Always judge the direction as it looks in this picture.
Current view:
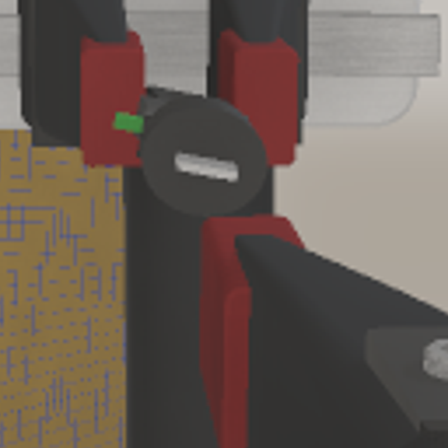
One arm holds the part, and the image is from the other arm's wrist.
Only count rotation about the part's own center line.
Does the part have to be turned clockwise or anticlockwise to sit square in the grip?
Anticlockwise
